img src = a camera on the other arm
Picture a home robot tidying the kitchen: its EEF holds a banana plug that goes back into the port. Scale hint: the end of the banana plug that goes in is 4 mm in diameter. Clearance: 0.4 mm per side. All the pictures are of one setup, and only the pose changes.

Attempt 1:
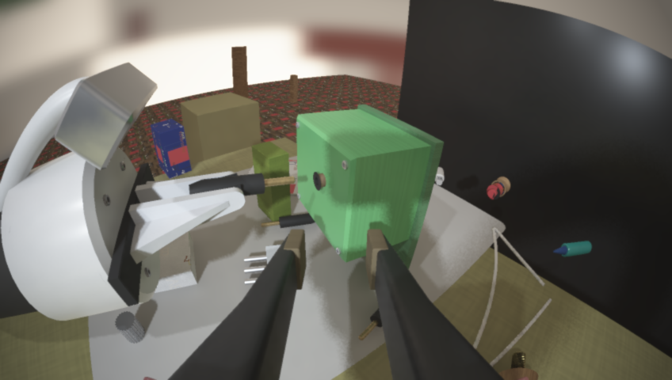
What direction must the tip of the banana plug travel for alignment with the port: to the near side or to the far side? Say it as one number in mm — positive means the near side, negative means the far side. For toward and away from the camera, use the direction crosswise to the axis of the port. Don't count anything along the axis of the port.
1.4
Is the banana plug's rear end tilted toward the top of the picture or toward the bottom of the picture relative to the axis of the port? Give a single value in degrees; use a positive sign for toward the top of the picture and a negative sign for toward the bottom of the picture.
4.8
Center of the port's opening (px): (316, 181)
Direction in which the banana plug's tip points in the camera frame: [0.87, -0.12, 0.49]
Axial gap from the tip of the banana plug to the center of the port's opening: 12.2 mm

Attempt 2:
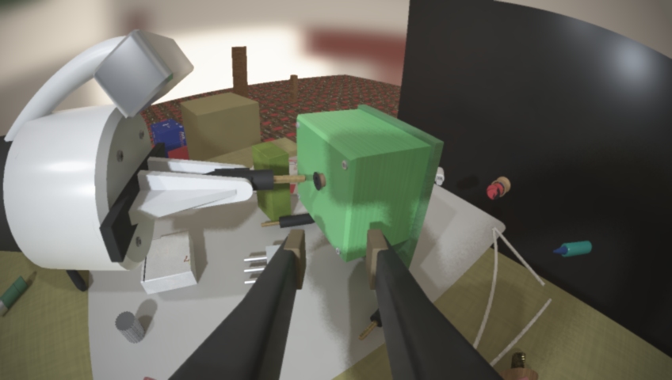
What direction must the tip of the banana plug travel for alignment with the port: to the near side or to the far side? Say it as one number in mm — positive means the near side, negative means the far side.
-1.1
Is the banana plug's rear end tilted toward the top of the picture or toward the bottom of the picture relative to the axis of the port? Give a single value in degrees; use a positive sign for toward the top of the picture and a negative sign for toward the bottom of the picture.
9.4
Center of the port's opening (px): (316, 181)
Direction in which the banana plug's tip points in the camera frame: [0.92, -0.04, 0.38]
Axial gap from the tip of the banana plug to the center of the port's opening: 6.8 mm

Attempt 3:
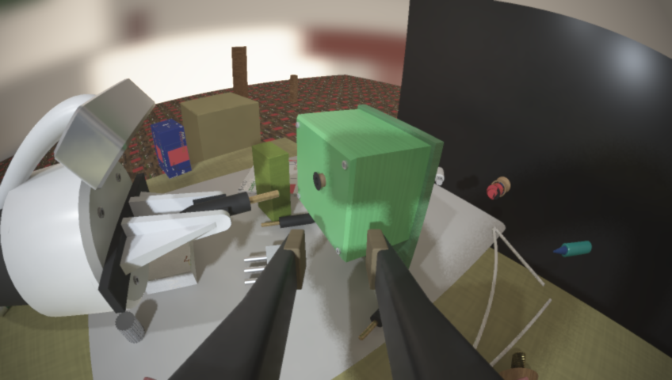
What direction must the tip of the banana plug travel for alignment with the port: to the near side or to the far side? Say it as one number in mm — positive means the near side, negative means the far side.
9.1
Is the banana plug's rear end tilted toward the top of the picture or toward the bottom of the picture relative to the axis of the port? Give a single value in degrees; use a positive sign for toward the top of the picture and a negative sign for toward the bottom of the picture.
-2.0
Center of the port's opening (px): (316, 181)
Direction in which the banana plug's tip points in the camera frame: [0.86, -0.23, 0.46]
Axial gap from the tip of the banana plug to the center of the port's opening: 20.4 mm

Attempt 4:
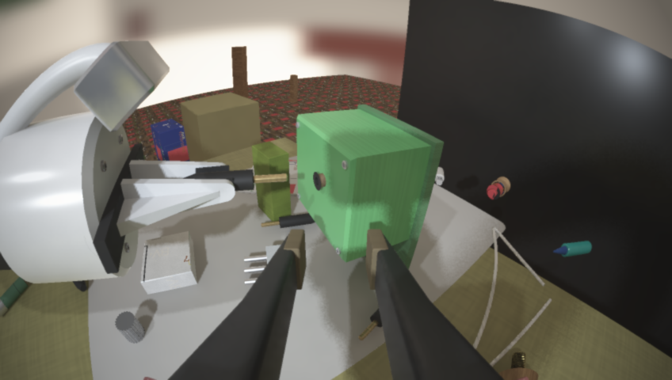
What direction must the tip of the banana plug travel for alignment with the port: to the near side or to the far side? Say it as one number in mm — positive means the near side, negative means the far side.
-2.5
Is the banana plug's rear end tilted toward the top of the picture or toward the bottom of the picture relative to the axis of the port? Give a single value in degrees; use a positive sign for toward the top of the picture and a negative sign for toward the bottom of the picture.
8.0
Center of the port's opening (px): (316, 181)
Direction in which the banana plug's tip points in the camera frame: [0.97, -0.06, 0.22]
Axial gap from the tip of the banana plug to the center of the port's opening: 16.8 mm

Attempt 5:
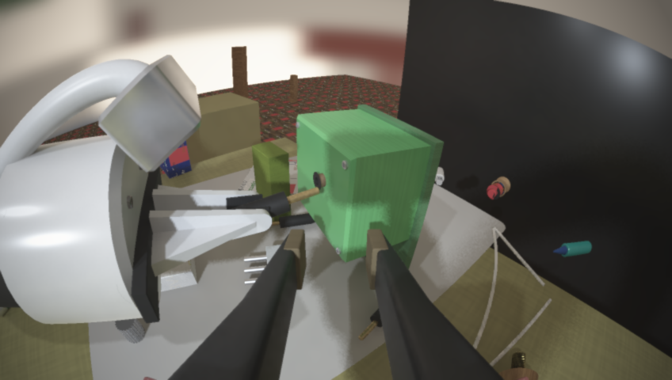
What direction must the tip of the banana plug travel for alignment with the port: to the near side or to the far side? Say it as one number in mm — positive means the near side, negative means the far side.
-7.9
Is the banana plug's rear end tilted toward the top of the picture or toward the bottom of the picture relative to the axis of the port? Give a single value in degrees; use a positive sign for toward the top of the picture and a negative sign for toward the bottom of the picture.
-6.3
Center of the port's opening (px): (316, 181)
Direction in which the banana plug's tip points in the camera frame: [0.90, -0.31, 0.32]
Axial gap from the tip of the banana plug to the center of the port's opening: 3.0 mm

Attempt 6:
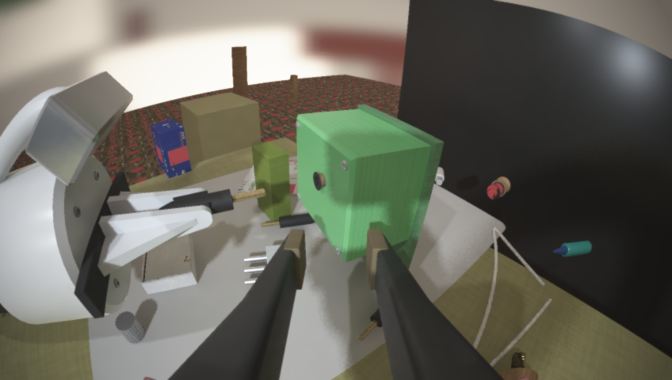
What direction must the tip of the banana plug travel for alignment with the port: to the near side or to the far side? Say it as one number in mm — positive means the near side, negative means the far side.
0.0
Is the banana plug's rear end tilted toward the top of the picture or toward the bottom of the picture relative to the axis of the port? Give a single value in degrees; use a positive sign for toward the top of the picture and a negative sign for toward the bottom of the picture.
0.0
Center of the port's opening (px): (316, 181)
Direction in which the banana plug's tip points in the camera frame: [0.89, -0.20, 0.41]
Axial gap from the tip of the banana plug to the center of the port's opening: 29.4 mm

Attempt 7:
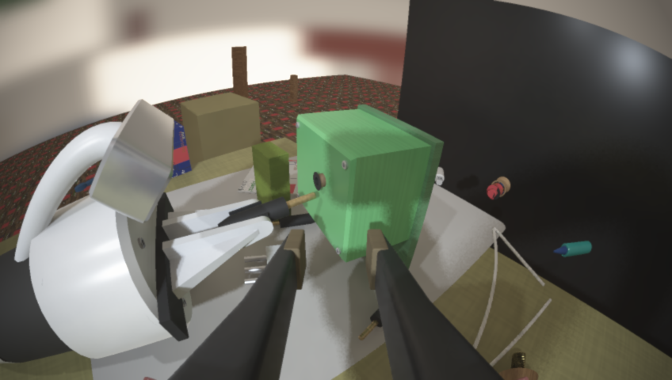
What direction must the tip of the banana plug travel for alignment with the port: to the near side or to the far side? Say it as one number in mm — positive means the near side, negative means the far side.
3.0
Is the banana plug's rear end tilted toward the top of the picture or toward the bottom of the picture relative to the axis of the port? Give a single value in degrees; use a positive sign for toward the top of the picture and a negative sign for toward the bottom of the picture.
-7.3
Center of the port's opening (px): (316, 181)
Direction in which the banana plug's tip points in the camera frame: [0.87, -0.33, 0.38]
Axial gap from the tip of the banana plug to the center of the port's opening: 1.6 mm

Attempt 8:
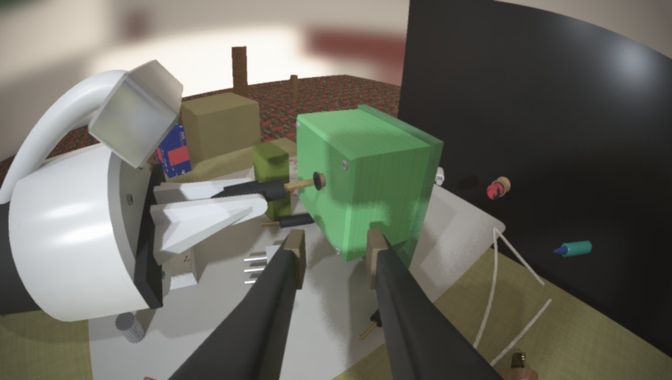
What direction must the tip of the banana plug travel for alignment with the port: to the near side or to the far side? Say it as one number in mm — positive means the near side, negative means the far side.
0.1
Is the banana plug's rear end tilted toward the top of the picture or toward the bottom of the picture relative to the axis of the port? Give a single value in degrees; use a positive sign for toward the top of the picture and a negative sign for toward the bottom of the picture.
-0.2
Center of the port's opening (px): (316, 181)
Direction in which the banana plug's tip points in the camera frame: [0.88, -0.20, 0.42]
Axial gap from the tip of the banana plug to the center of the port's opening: 2.0 mm
